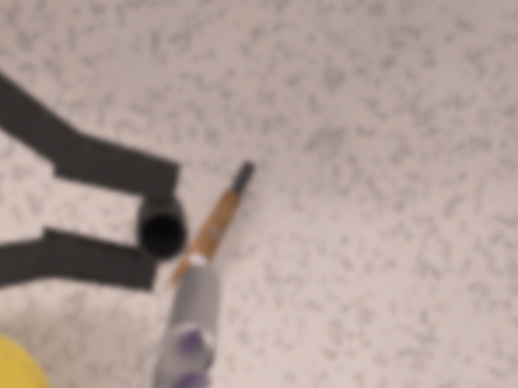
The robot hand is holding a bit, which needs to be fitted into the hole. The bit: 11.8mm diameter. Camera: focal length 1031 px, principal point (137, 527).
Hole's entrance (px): (161, 235)
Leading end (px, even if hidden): (199, 286)
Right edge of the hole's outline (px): (184, 236)
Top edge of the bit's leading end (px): (200, 268)
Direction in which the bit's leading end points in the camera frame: [0.10, -0.45, 0.89]
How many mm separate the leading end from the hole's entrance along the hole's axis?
Hard to tell when looking along the axis: about 15 to 46 mm. A look from the side would settle it.
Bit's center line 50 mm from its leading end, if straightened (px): (210, 338)
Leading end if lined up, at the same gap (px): (162, 252)
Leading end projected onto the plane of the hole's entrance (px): (196, 268)
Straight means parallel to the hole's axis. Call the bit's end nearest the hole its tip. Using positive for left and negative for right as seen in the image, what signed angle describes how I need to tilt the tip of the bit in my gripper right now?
5°
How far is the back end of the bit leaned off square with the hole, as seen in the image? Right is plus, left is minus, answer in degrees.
-5°
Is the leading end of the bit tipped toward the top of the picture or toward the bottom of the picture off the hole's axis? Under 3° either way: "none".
none
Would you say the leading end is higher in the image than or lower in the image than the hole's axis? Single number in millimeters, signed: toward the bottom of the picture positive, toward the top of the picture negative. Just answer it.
+9
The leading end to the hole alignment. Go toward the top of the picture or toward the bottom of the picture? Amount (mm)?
Up, 9 mm
